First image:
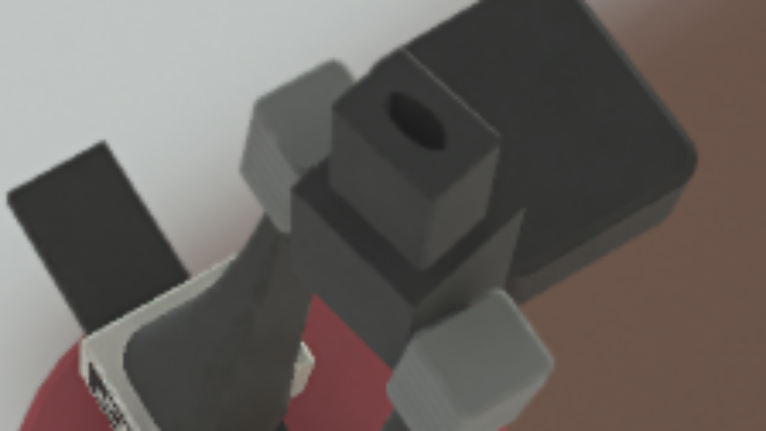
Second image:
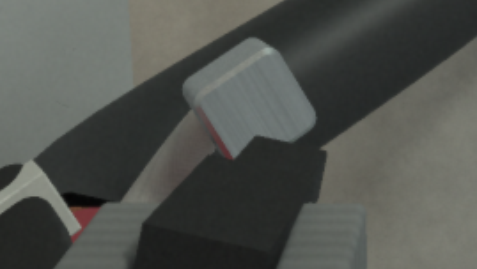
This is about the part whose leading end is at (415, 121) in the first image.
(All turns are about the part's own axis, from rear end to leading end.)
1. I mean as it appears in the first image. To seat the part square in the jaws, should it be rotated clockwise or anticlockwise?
clockwise
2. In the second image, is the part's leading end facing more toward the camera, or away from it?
away
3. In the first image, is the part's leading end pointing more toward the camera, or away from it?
toward
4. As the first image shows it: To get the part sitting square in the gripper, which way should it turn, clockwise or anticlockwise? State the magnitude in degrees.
clockwise, 11°
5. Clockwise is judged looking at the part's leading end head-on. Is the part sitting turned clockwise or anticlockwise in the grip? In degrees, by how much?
anticlockwise, 11°
